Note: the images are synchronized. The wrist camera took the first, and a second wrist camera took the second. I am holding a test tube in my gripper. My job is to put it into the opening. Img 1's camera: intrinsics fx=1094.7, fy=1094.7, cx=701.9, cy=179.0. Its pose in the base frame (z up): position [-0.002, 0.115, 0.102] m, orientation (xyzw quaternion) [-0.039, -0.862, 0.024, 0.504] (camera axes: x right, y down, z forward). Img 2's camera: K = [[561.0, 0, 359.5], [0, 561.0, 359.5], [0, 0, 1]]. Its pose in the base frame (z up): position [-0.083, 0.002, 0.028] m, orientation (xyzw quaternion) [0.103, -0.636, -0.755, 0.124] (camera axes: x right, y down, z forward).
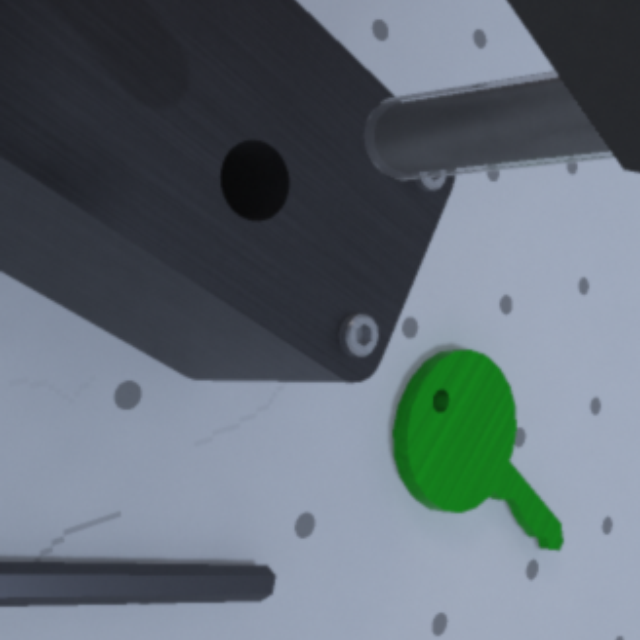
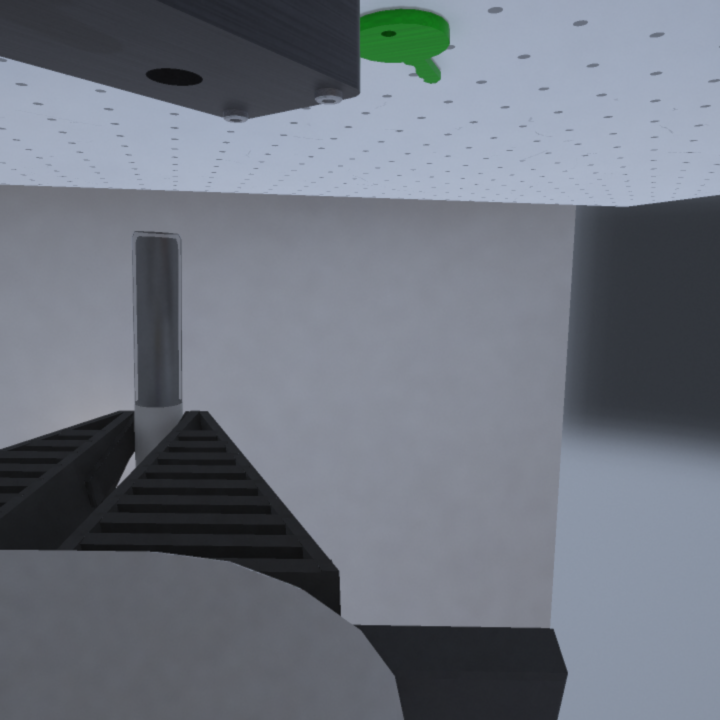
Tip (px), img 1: (394, 139)
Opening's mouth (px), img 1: (255, 180)
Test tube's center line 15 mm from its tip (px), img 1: (507, 124)
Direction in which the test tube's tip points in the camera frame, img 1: [-0.84, 0.07, 0.53]
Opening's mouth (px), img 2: (174, 77)
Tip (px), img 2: (157, 232)
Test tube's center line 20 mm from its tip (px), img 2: (158, 346)
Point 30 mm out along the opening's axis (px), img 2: (184, 255)
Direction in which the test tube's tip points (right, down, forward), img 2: [0.05, -0.99, -0.16]
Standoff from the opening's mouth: 26 mm
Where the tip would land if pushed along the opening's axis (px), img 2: (146, 70)
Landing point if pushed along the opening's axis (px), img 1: (220, 162)
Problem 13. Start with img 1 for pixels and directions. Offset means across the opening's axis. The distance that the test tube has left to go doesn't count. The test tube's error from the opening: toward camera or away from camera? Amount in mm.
Toward camera, 4 mm.
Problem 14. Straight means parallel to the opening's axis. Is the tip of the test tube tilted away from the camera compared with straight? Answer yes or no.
yes
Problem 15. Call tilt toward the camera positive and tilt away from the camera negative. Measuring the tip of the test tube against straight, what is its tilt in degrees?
-3°
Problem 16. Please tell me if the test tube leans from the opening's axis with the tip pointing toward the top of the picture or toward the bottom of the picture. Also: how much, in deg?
0 degrees
